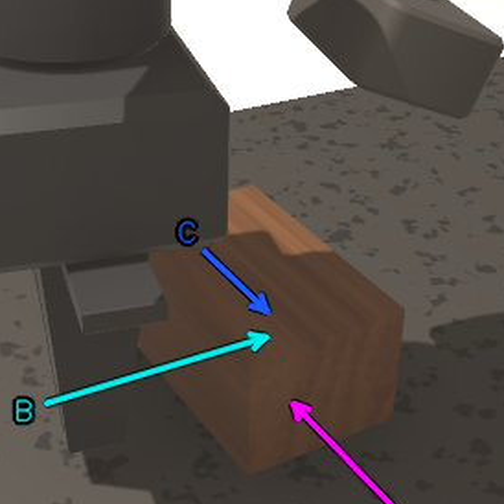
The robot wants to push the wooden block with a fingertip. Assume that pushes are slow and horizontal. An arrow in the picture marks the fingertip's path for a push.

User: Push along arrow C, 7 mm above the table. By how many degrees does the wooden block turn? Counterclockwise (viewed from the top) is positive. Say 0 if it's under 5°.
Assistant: -19
